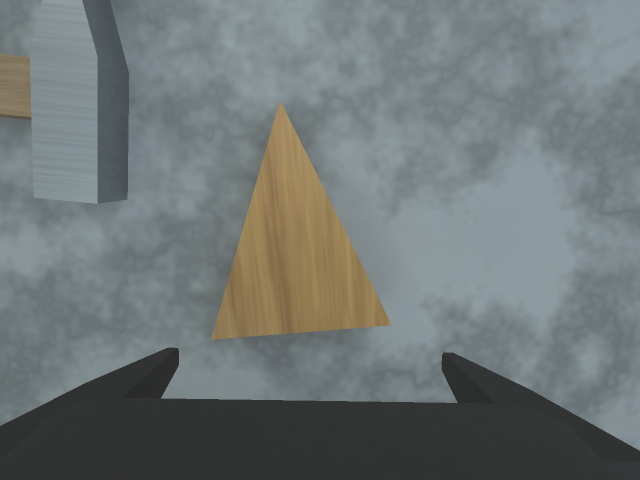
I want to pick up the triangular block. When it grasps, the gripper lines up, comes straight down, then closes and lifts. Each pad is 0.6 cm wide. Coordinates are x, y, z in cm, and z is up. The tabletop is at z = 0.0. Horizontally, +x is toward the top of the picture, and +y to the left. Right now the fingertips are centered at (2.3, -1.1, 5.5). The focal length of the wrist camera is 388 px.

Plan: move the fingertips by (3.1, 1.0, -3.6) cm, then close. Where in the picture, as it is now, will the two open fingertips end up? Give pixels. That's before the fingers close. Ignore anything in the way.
(179, 248) and (395, 253)

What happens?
It's held firmly, and lifts cleanly.
